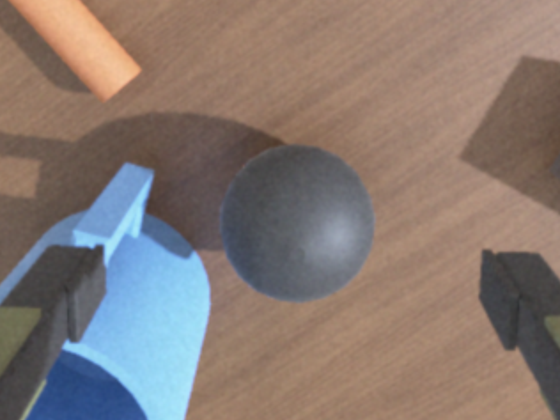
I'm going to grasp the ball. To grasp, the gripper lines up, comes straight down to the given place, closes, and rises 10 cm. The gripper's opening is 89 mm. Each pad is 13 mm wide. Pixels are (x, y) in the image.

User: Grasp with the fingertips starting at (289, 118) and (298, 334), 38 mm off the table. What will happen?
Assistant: It's held firmly, and lifts cleanly.
